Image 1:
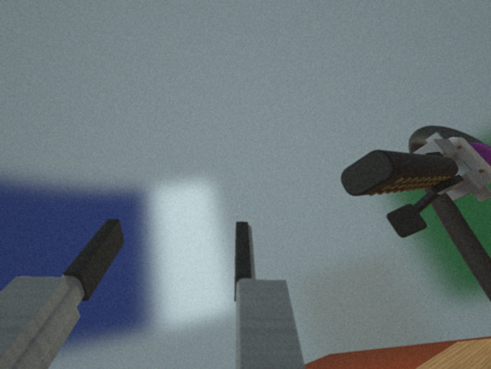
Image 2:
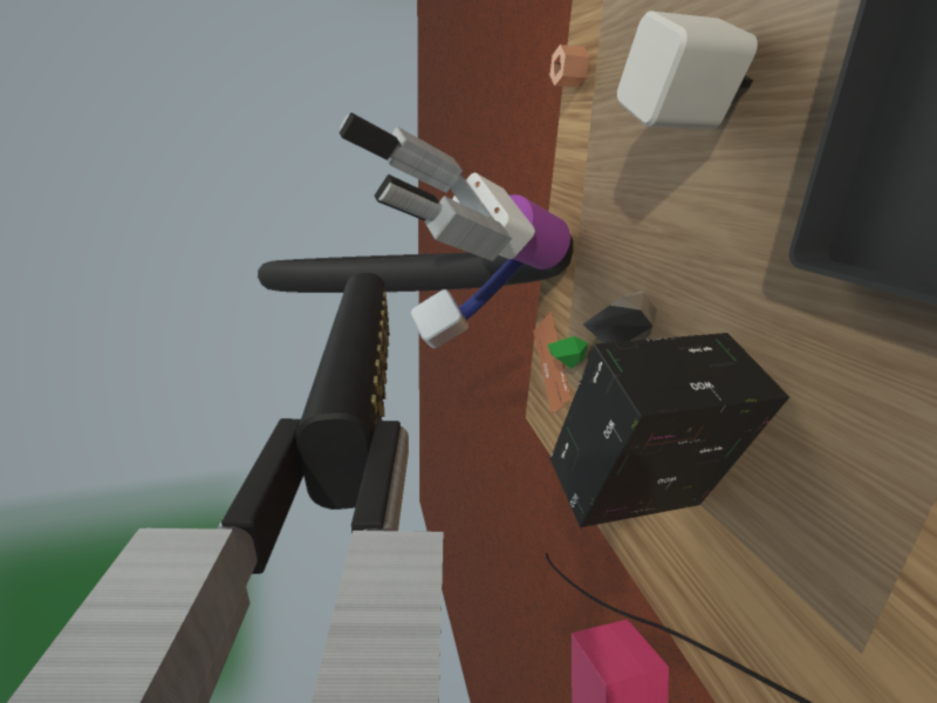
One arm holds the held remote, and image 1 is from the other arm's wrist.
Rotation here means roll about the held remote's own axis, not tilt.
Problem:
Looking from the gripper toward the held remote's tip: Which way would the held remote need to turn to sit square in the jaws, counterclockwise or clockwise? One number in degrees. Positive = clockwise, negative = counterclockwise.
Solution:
3
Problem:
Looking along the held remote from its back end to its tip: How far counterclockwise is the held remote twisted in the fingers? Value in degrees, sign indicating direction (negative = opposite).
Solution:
3
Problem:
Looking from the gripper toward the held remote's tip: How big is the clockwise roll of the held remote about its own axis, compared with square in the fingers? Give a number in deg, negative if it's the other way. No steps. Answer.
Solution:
-3
